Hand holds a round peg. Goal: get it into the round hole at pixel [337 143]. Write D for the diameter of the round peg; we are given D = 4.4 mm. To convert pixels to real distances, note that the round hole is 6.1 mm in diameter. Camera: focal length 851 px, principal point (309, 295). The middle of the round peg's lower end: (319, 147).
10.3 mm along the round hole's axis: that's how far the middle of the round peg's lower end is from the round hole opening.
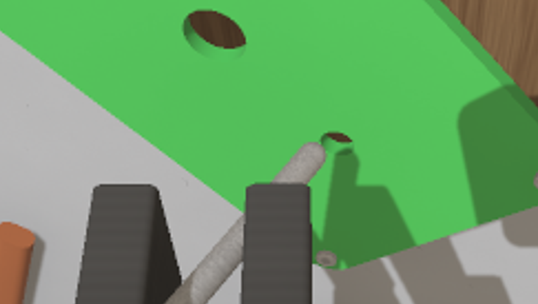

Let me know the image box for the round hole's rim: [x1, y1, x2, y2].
[320, 131, 354, 155]
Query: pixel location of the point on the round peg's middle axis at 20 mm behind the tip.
(245, 234)
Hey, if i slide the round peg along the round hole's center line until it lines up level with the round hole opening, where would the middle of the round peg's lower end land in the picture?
(334, 99)
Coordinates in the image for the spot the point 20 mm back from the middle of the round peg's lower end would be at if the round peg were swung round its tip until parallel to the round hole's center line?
(287, 251)
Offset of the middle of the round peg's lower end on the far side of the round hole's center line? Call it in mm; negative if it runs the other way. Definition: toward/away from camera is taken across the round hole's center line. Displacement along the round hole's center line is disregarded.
-10.6
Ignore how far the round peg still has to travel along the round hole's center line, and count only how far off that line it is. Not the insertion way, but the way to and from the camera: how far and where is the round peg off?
10.6 mm too close to the camera
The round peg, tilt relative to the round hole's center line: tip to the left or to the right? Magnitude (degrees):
19° right
